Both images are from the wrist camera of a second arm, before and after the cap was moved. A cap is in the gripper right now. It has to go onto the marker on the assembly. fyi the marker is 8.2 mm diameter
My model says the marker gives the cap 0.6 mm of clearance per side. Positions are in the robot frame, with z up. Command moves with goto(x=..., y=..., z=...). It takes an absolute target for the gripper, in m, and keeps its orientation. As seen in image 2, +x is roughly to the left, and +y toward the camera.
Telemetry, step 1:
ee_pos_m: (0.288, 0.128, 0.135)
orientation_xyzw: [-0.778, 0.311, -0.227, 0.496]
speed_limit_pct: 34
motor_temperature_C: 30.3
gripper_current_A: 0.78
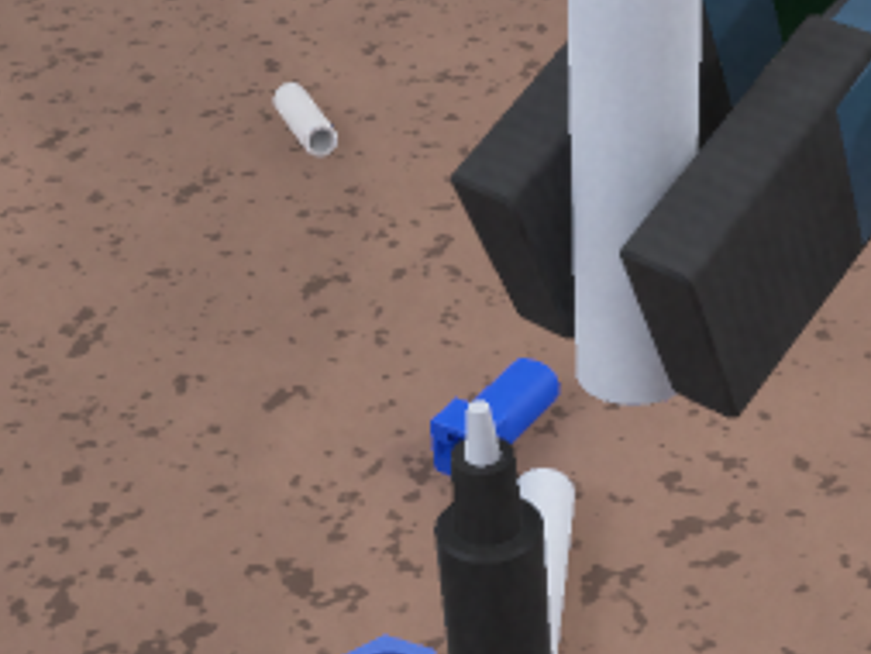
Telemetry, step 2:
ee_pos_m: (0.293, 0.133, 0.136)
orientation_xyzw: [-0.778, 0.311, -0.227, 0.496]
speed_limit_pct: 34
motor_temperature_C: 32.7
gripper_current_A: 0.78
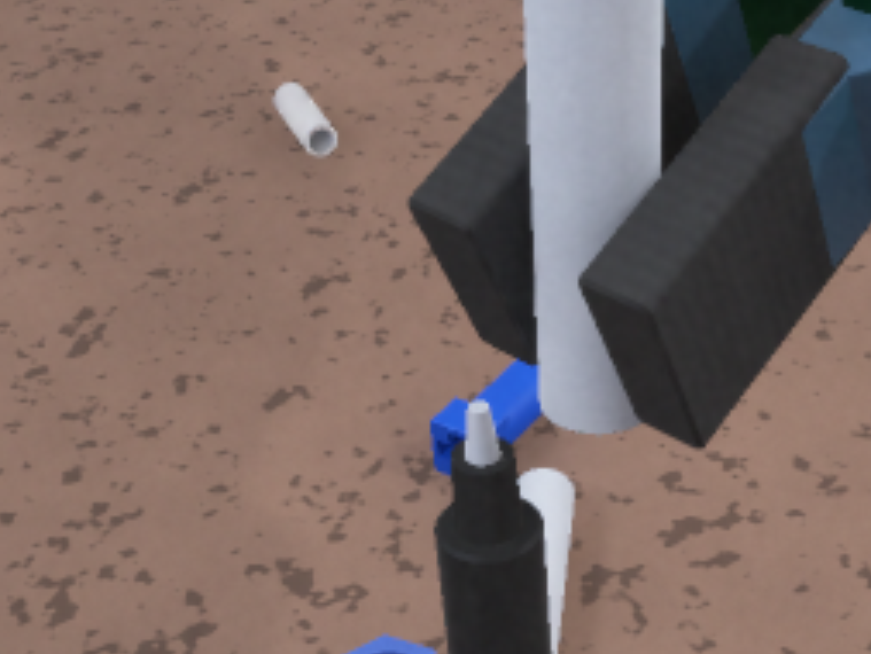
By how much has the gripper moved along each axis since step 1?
(0.005, 0.005, 0.001)
